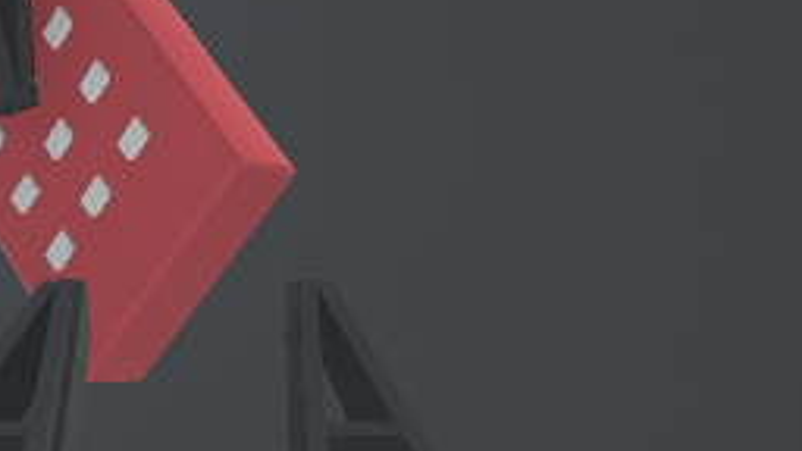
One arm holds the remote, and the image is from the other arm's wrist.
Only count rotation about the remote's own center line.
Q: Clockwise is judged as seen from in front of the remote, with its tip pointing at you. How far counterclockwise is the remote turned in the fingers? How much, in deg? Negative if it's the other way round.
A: -5
